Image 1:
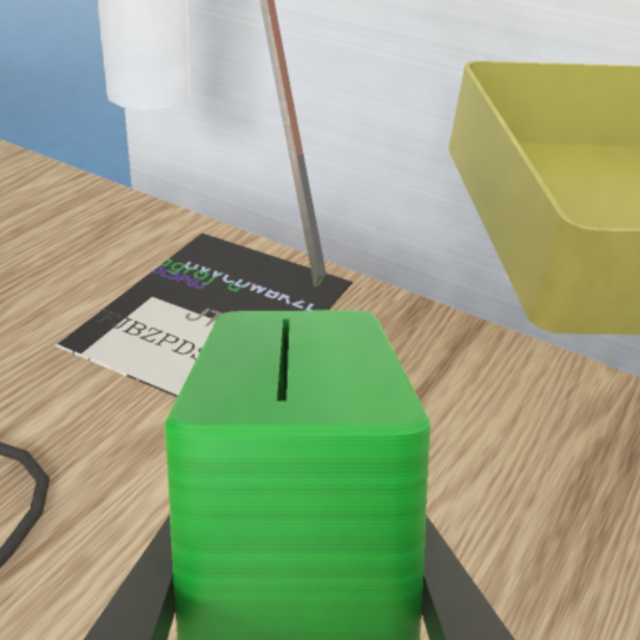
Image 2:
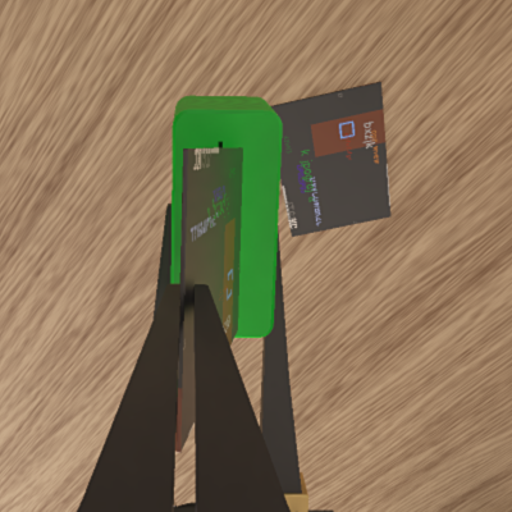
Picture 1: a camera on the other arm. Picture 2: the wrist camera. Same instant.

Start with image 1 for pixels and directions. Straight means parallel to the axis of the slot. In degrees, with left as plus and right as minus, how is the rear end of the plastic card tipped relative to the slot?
+11°
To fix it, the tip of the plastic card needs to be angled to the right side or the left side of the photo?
It needs to be angled to the left side.
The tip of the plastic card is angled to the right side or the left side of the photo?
It is angled to the right side.
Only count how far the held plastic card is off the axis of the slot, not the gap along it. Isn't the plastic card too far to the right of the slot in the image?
Yes
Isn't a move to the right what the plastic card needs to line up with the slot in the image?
No
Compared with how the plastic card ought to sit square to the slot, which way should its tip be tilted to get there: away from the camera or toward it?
Away from the camera
